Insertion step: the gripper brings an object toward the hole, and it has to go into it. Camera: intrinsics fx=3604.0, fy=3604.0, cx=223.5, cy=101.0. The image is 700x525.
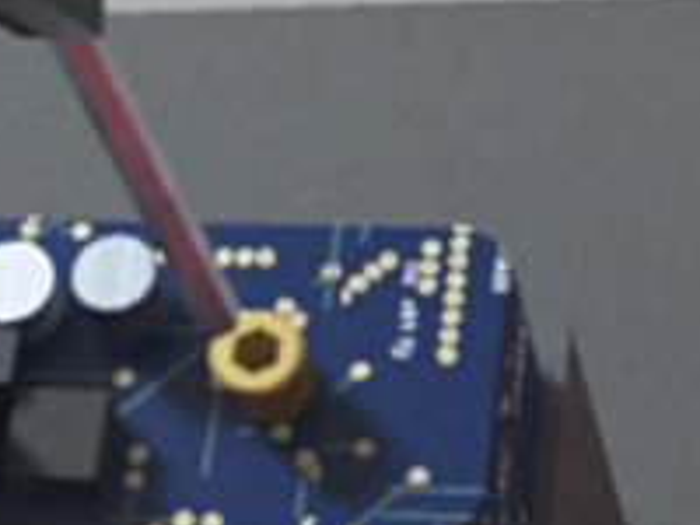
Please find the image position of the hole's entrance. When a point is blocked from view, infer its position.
[256, 350]

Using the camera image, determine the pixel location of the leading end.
[221, 320]

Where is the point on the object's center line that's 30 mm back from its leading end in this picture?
[105, 97]

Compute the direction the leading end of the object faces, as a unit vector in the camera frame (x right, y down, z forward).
[0.24, 0.51, 0.83]

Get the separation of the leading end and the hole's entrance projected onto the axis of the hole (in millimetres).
10.0 mm

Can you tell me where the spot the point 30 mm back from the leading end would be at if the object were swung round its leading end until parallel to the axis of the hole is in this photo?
[125, 82]

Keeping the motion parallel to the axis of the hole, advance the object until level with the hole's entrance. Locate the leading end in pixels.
[248, 389]

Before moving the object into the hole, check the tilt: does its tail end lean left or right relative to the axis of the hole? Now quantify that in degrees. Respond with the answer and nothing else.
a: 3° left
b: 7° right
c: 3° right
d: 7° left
a

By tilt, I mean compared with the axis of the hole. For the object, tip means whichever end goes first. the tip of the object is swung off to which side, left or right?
right

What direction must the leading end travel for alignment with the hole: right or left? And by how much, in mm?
right, 1.5 mm

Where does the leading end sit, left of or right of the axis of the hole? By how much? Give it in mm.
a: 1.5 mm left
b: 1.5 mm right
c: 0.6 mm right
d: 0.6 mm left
a

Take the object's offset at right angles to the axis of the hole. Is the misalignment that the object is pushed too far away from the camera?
No

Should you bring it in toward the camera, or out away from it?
Out away from it

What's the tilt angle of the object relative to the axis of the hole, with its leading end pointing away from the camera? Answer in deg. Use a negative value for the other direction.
1
